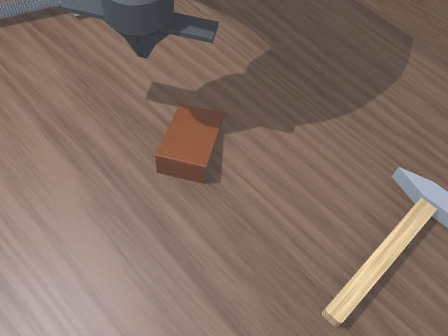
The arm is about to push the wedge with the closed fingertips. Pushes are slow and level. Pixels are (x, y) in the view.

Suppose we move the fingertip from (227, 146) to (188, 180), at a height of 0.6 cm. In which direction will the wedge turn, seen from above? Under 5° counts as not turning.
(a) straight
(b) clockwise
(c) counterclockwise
b
